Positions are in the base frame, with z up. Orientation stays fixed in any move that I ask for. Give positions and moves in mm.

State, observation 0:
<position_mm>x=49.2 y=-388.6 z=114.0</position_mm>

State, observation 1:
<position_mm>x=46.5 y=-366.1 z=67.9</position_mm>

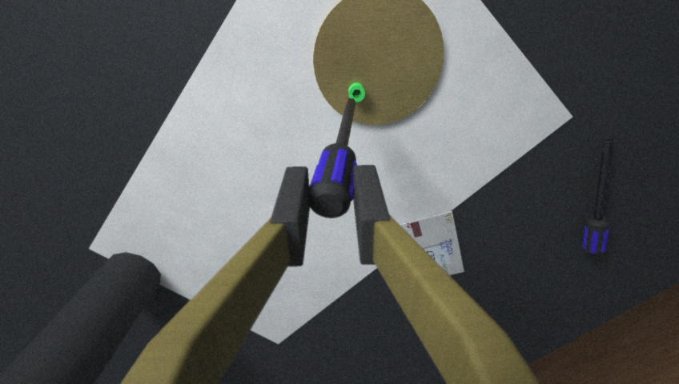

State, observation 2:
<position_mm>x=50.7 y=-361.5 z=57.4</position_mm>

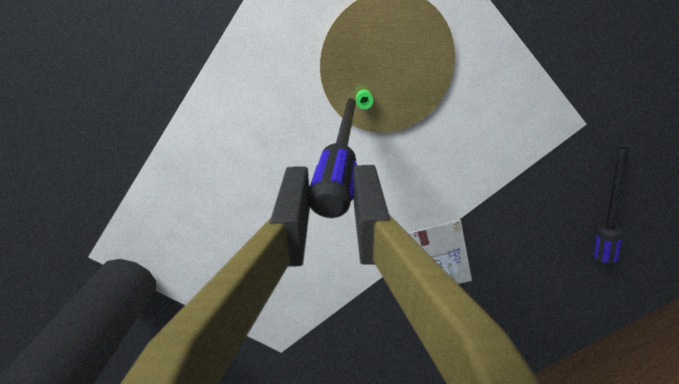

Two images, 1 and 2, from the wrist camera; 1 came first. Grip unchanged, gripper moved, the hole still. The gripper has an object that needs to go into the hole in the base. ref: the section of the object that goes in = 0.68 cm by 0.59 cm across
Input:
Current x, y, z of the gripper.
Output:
x=50.7 y=-361.5 z=57.4
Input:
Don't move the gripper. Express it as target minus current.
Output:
x=0.0 y=0.0 z=0.0
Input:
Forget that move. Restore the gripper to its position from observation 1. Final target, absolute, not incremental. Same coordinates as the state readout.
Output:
x=46.5 y=-366.1 z=67.9
